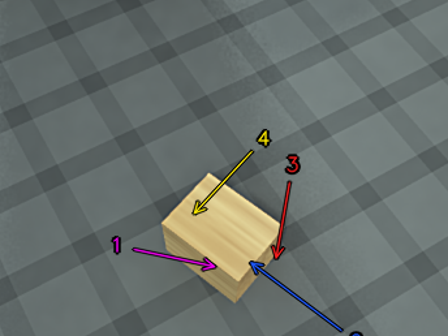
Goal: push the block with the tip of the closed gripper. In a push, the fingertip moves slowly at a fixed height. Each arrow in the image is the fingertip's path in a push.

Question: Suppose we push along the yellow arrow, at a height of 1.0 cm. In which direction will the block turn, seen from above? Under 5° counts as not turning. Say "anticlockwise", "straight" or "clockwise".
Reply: anticlockwise
